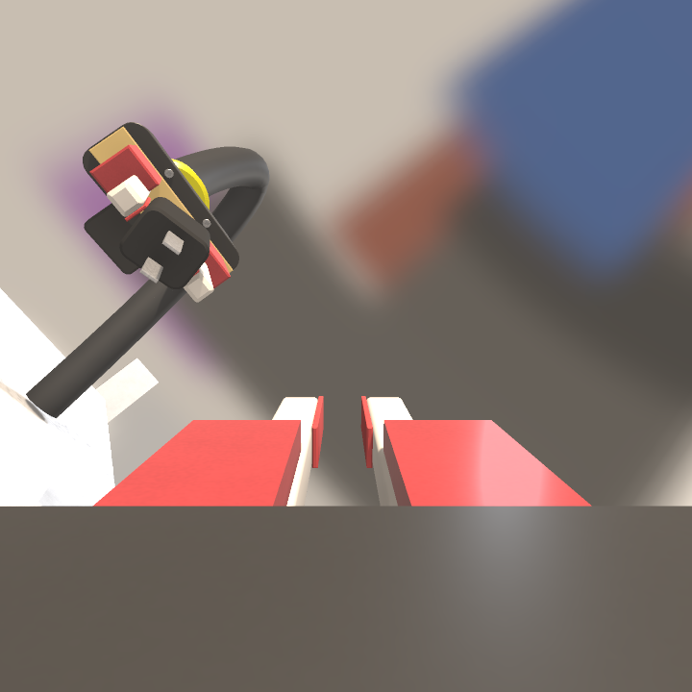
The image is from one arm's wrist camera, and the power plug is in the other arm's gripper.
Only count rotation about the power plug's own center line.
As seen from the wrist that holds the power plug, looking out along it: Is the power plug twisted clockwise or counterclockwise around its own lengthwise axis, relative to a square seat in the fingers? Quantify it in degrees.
16.1° clockwise
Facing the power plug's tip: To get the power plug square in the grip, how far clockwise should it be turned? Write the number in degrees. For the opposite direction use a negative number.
16.1
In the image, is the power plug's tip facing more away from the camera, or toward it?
Toward
